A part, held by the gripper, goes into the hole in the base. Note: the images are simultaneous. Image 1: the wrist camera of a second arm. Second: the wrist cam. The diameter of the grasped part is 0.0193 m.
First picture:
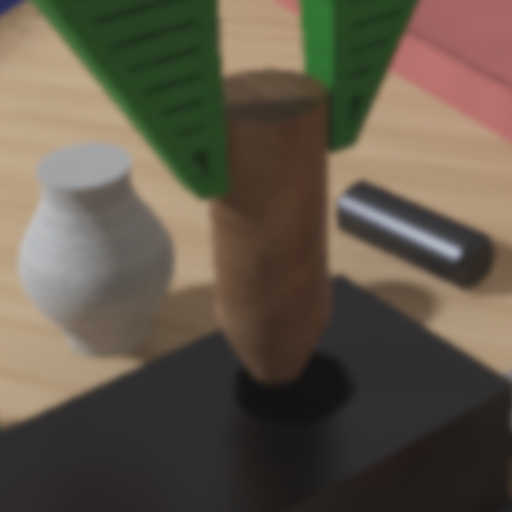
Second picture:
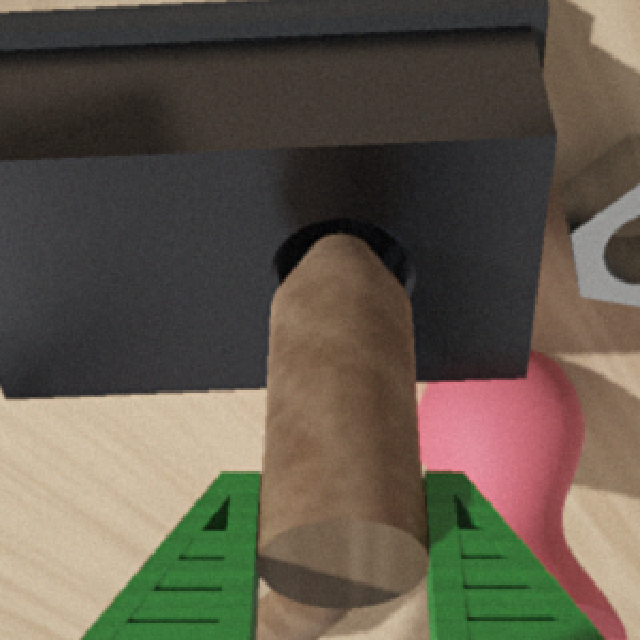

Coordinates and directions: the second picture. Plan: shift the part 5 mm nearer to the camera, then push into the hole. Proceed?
Not yet. That move goes the wrong way. Shift the part 5 mm further from the camera. Then push it straight in.

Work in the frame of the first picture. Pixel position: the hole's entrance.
(293, 385)

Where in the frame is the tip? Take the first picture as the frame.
(276, 367)

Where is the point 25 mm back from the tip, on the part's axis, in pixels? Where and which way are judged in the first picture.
(270, 245)

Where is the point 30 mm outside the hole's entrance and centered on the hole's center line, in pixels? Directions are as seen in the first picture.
(286, 235)

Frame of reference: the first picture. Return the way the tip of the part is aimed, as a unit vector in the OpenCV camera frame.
[0.06, 0.82, 0.57]

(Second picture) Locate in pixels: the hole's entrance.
(343, 276)

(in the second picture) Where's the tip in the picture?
(340, 258)

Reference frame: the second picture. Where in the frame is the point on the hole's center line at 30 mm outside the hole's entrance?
(344, 431)

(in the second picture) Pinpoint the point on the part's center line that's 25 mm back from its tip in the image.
(341, 388)

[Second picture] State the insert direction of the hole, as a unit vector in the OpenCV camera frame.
[-0.02, -0.78, 0.62]

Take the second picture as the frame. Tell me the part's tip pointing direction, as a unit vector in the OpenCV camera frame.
[-0.02, -0.79, 0.61]

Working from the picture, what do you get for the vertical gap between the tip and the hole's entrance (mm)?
1

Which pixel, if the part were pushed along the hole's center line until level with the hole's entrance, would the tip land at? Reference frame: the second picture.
(340, 252)

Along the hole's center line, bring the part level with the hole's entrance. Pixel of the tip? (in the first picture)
(276, 373)
